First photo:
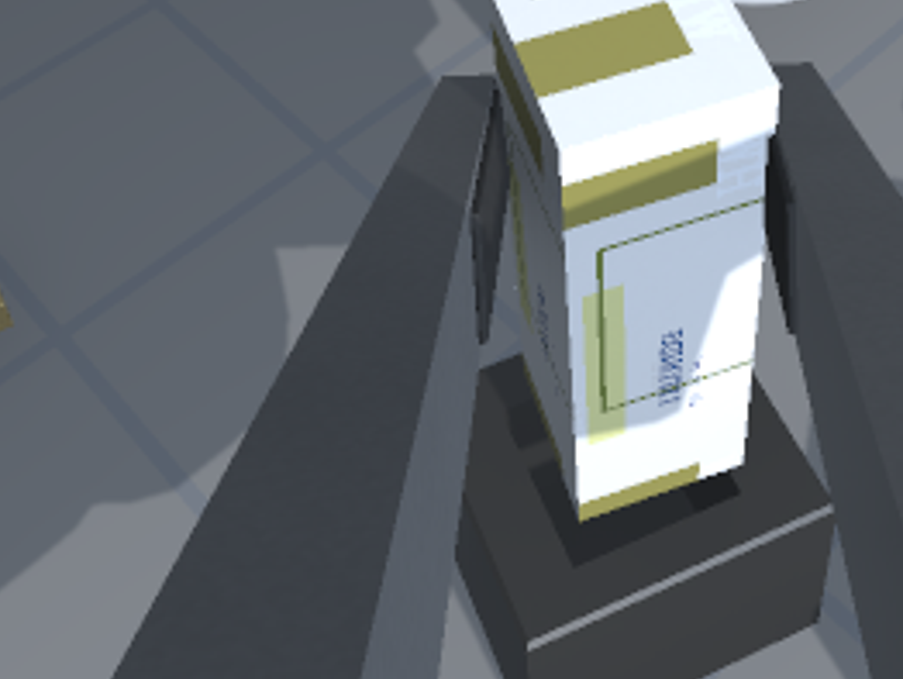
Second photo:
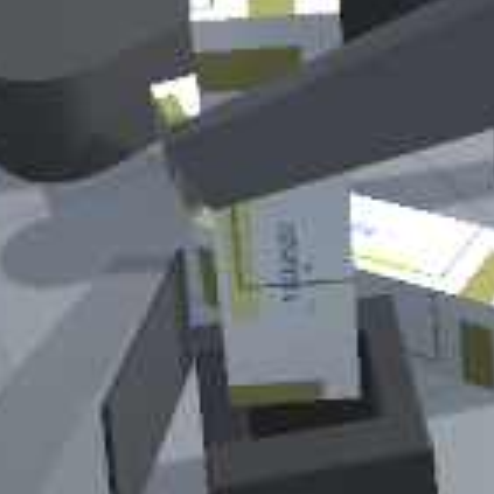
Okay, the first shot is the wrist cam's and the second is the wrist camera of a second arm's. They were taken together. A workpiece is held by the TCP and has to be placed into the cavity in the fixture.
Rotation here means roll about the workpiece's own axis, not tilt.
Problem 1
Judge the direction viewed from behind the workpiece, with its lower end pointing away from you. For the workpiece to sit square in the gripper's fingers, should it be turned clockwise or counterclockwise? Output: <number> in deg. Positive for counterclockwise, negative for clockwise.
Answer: -19
